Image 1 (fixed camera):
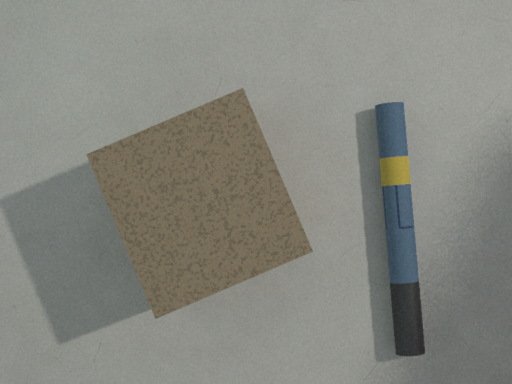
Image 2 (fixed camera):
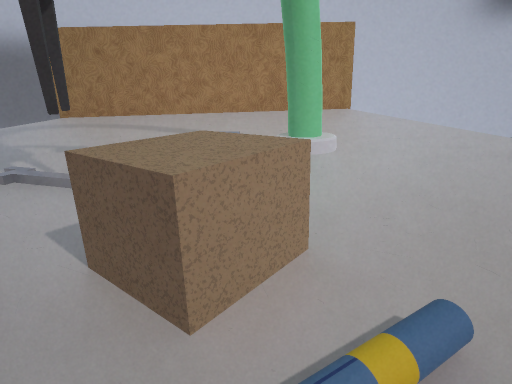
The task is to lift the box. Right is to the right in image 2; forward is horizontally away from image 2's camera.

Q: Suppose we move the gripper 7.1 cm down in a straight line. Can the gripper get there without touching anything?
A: No.
